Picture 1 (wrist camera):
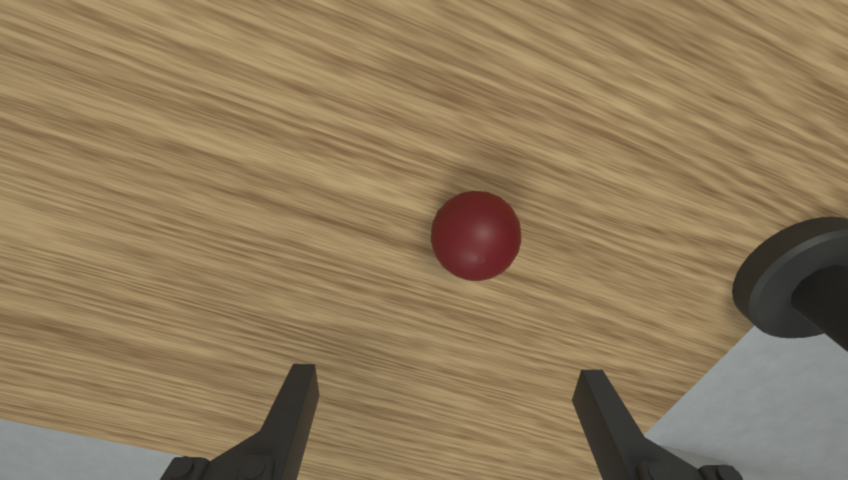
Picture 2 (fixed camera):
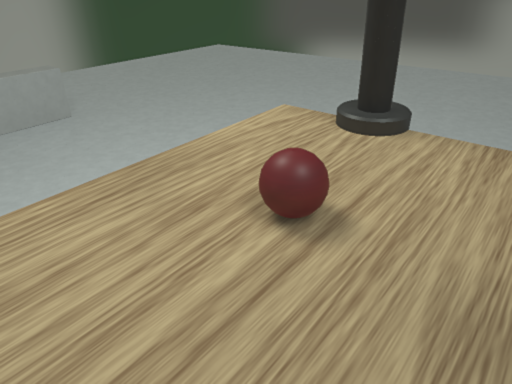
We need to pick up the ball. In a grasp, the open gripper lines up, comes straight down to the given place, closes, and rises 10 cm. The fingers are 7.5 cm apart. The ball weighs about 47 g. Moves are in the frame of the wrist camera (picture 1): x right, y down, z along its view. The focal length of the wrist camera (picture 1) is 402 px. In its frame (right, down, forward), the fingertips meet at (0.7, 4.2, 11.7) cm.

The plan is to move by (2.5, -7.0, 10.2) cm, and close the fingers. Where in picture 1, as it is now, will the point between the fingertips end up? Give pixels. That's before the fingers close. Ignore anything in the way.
(482, 188)

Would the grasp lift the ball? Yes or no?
No
